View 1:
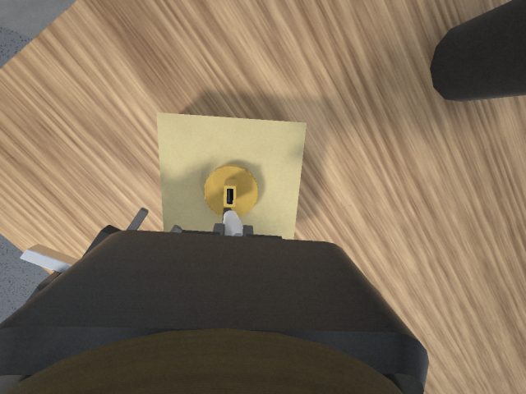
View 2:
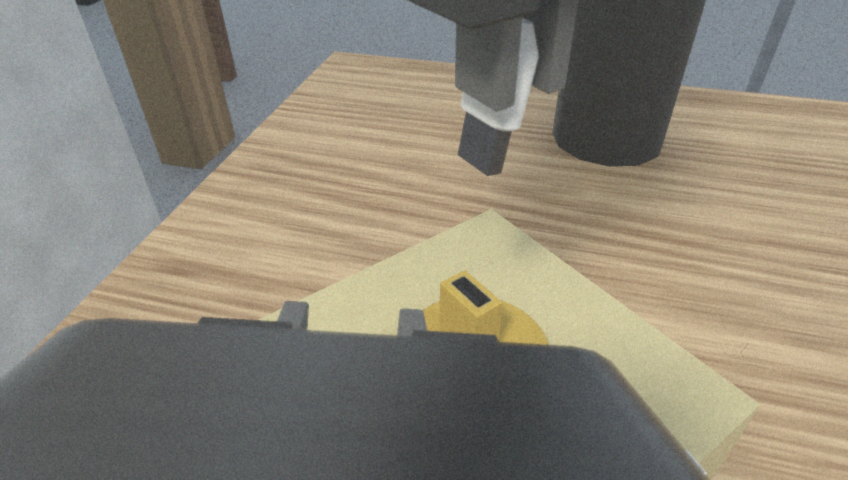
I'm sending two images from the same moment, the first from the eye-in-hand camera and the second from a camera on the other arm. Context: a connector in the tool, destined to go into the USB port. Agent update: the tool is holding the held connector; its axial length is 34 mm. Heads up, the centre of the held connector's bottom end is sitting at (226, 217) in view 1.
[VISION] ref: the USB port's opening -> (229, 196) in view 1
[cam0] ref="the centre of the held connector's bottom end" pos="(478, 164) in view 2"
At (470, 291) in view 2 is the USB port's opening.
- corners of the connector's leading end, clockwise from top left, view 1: (223, 207), (230, 207), (229, 226), (221, 226)
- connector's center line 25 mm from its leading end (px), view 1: (233, 235)
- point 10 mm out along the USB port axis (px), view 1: (229, 200)
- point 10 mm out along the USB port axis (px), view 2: (472, 266)
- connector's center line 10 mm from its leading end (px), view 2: (487, 125)
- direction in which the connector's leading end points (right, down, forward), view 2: [-0.15, 0.84, 0.53]
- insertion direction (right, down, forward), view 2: [0.01, 0.77, 0.64]
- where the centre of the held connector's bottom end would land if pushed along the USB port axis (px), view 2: (470, 291)
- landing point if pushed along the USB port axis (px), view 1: (229, 196)
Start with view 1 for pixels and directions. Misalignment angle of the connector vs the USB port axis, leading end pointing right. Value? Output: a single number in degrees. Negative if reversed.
-12
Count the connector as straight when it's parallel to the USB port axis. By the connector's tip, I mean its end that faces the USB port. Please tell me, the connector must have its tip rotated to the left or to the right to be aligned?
To the right.
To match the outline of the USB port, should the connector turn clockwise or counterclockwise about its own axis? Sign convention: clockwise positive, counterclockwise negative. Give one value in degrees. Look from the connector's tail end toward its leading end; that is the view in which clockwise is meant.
-3
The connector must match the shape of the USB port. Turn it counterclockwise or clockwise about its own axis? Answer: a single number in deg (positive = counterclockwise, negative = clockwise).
3
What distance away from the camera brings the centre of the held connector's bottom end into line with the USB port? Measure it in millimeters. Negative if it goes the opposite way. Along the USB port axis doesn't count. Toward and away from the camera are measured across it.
0.0
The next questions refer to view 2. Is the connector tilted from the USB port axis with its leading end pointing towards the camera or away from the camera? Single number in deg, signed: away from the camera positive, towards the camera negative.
-9
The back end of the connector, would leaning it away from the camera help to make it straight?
No
